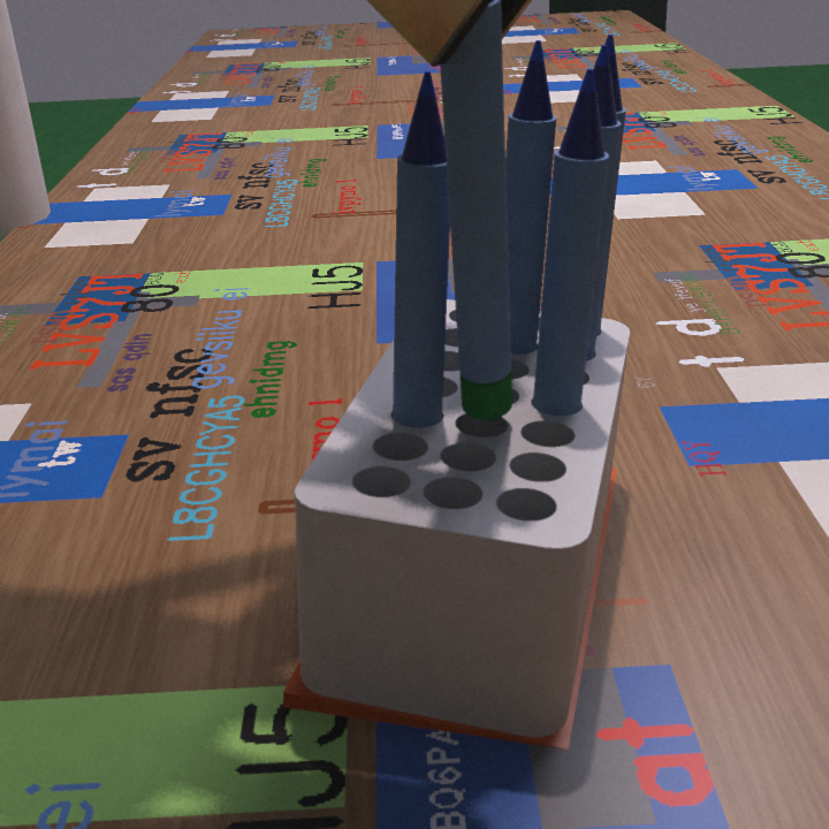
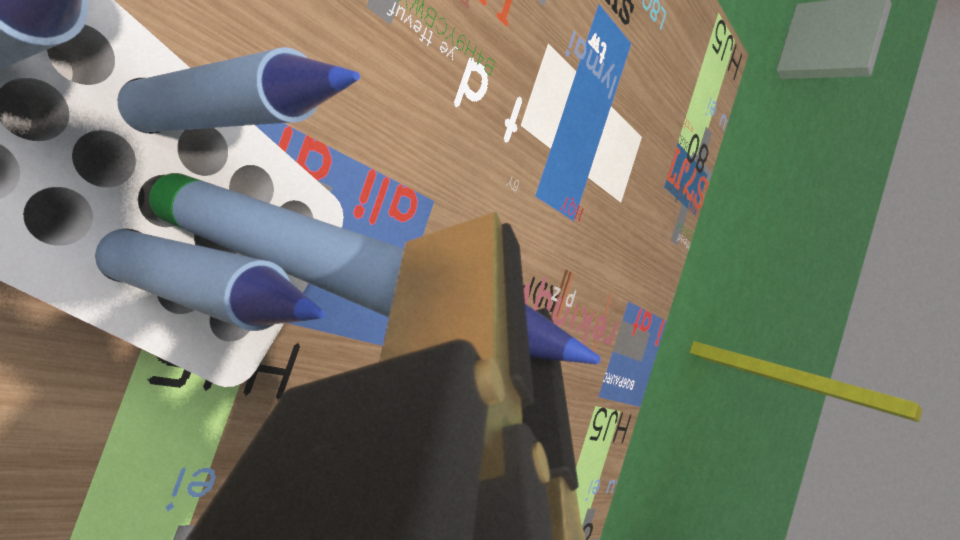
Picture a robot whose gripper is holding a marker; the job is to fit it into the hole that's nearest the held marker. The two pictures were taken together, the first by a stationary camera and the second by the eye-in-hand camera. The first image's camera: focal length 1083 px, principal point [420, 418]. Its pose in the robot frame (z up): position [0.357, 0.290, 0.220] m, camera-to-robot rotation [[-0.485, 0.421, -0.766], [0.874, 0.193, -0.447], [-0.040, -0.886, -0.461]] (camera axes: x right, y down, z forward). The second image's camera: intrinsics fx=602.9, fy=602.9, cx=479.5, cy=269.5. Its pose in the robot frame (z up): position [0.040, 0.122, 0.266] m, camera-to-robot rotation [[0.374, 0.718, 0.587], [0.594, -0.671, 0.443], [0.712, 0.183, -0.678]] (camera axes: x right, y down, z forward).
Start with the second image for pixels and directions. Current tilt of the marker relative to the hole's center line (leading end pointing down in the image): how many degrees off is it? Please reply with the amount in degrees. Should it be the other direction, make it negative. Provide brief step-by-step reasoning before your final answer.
Leading end at [173, 197]
50 mm back along its center line: [274, 236]
If it were straight, that would be at [256, 206]
The difference has a component of 27.9 px down in the image
At about 3.97 px/mm, that's 27.9 / 3.97 = 7.0 mm
Its tail end leans asin(7.0 / 50) = 8° that way, so its leading end points up in the image
=> -8
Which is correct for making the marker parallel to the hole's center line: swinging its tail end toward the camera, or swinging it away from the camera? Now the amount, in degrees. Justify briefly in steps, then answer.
Leading end at [173, 197]
50 mm back along its center line: [274, 236]
If it were straight, that would be at [256, 206]
The difference has a component of 23.0 px away from the camera
At about 3.69 px/mm, that's 23.0 / 3.69 = 6.2 mm
Its tail end leans asin(6.2 / 50) = 7° that way, so its leading end points toward the camera
=> Toward, 7°
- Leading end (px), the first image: [487, 406]
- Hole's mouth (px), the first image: [481, 424]
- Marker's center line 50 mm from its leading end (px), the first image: [480, 260]
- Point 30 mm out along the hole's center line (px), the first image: [487, 333]
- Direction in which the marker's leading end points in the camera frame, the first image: [0.07, 0.79, 0.61]
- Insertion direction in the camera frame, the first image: [-0.03, 0.88, 0.48]
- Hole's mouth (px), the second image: [166, 201]
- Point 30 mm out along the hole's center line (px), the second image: [209, 206]
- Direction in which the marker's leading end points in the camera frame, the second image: [-0.80, -0.27, 0.54]
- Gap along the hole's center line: 5.6 mm
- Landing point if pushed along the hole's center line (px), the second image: [165, 196]
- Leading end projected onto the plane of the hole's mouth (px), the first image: [486, 423]
